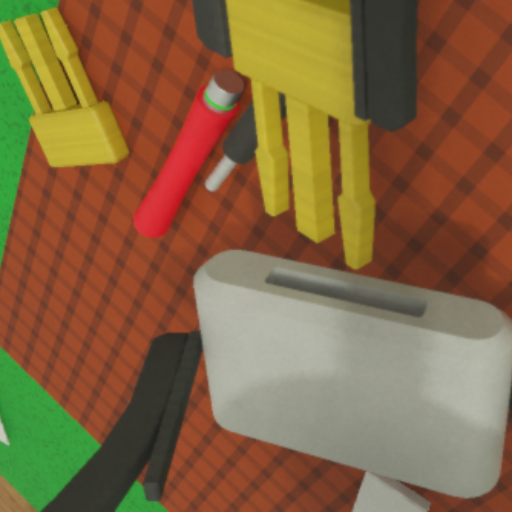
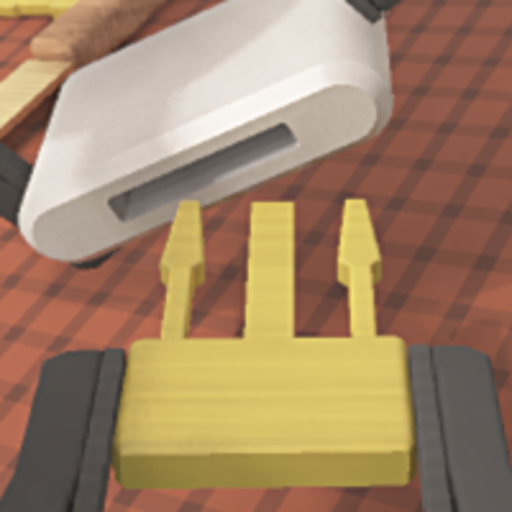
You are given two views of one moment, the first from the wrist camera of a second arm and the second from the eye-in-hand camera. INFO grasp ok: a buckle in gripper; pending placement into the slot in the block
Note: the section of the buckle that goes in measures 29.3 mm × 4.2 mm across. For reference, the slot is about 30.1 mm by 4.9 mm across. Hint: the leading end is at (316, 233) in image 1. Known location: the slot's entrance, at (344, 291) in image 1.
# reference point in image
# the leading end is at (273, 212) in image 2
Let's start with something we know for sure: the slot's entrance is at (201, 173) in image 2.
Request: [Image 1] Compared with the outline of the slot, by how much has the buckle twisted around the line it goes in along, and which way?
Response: Clockwise, 27°.
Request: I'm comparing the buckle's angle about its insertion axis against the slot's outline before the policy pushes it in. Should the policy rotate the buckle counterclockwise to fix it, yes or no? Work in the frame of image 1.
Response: Yes.
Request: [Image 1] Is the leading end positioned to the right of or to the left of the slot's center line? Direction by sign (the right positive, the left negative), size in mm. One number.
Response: -5
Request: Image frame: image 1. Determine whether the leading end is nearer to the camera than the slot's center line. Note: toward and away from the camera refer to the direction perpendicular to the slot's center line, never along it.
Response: no
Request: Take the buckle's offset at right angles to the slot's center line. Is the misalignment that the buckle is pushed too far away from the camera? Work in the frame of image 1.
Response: Yes
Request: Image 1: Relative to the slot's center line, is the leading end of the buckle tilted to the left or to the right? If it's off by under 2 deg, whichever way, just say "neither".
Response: neither
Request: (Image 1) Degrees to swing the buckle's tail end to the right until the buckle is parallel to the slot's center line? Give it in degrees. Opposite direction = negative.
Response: 1
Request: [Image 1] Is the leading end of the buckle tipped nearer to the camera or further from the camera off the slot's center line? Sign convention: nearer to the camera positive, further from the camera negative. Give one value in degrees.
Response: 0
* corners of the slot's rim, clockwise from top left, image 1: (274, 266), (429, 300), (422, 318), (262, 282)
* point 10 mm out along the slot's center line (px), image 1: (343, 246)
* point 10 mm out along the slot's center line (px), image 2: (196, 216)
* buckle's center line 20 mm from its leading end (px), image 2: (270, 306)
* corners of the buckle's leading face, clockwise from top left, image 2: (179, 201), (366, 199), (365, 223), (180, 224)
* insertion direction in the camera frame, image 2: [-0.01, -0.47, 0.89]
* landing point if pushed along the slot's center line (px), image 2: (274, 187)
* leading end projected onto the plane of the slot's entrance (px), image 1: (317, 259)
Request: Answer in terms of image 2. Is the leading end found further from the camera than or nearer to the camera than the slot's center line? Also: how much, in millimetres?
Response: 1 mm further
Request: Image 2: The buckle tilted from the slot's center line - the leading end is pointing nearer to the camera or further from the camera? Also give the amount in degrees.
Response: 1 deg further
